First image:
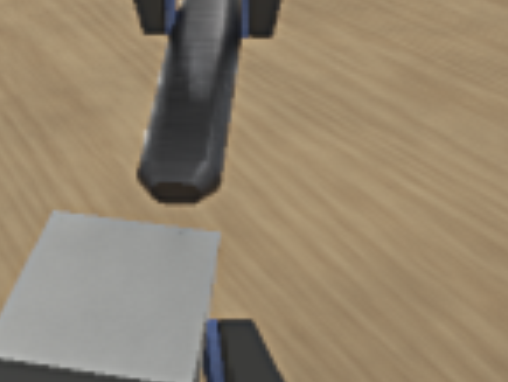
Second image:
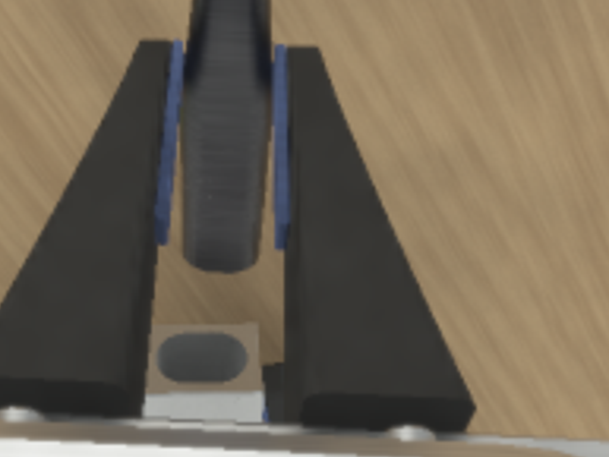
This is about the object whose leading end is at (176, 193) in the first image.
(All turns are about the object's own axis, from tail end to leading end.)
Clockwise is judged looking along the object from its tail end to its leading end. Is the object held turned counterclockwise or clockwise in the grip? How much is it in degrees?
0°
